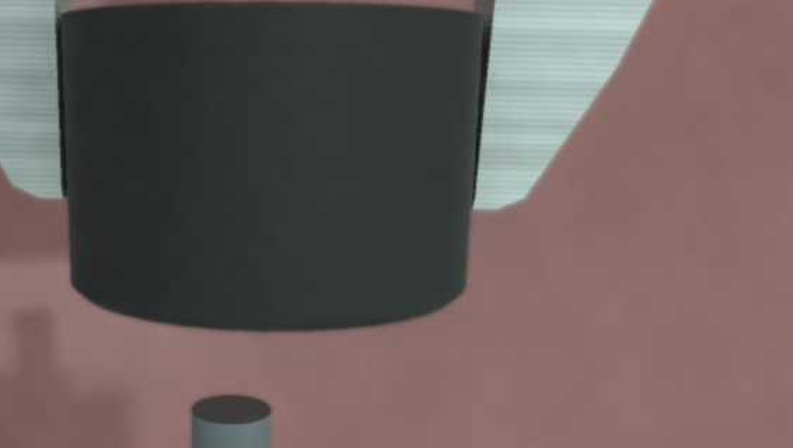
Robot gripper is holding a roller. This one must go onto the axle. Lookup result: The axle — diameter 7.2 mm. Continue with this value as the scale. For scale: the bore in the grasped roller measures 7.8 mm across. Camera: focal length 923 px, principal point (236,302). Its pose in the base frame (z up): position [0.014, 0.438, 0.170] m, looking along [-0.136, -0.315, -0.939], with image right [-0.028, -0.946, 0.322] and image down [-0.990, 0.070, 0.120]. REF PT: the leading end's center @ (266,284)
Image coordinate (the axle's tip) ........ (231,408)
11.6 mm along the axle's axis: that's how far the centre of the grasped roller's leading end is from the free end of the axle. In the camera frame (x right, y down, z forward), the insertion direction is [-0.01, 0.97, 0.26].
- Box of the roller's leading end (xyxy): [71, 250, 465, 335]
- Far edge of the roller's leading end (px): (264,250)
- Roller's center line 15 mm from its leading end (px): (269,106)
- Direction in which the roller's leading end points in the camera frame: [-0.01, 0.97, 0.23]
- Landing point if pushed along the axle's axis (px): (263,410)
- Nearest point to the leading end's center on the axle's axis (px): (233,283)
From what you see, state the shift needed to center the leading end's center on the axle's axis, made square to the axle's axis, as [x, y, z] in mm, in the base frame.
[0.2, 2.7, -1.1]
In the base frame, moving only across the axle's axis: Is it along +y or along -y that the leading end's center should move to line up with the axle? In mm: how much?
2.7 mm +y
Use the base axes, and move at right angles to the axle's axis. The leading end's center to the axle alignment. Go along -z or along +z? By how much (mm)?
1.1 mm -z
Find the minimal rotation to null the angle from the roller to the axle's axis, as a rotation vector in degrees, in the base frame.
[0, -2, 0]
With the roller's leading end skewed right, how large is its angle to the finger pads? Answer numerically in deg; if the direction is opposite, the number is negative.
+1
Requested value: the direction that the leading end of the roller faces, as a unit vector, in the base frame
[-0.99, 0.00, -0.10]
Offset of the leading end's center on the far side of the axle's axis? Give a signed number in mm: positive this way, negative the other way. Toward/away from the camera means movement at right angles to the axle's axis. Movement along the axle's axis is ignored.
-0.2
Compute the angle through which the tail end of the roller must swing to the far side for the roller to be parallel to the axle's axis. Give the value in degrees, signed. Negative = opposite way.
-2
